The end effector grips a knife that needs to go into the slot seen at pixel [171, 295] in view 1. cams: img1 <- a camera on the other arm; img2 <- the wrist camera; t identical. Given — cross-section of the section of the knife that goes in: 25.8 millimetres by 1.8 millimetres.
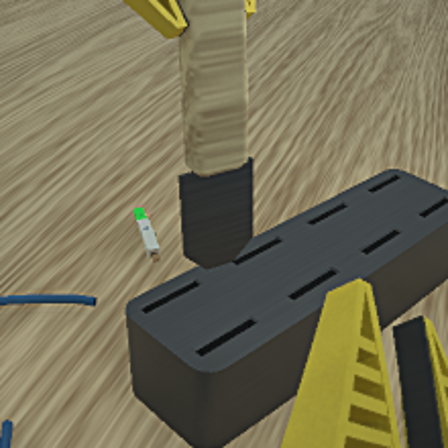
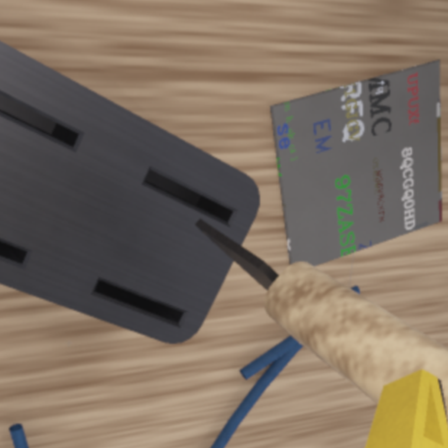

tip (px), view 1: (219, 265)
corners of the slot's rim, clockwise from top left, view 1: (140, 307), (194, 279), (200, 283), (146, 311)
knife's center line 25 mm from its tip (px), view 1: (217, 201)
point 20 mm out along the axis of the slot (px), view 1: (170, 252)
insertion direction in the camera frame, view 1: [0.02, 0.81, 0.58]
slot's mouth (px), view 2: (141, 303)
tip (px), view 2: (218, 244)
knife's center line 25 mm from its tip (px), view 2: (269, 280)
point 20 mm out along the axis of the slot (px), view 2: (168, 329)
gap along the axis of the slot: 26.7 mm
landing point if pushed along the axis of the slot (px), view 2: (176, 218)
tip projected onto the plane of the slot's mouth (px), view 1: (217, 324)

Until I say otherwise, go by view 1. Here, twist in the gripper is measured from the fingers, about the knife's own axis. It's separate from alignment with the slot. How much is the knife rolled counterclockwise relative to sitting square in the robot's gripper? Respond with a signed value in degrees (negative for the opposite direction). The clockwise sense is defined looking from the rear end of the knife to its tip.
-11

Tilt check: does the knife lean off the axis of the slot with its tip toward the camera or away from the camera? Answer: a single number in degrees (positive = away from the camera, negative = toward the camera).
0

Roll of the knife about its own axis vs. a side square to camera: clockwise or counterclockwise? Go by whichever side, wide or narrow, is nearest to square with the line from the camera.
counterclockwise

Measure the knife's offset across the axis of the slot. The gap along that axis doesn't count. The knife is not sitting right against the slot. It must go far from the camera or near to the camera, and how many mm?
Far from the camera, by 17.8 mm.

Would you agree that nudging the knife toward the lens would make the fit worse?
Yes

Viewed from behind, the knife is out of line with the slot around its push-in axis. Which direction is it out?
Clockwise

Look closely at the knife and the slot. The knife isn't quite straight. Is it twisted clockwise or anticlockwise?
clockwise

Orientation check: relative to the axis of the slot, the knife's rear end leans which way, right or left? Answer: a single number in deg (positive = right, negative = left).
-2
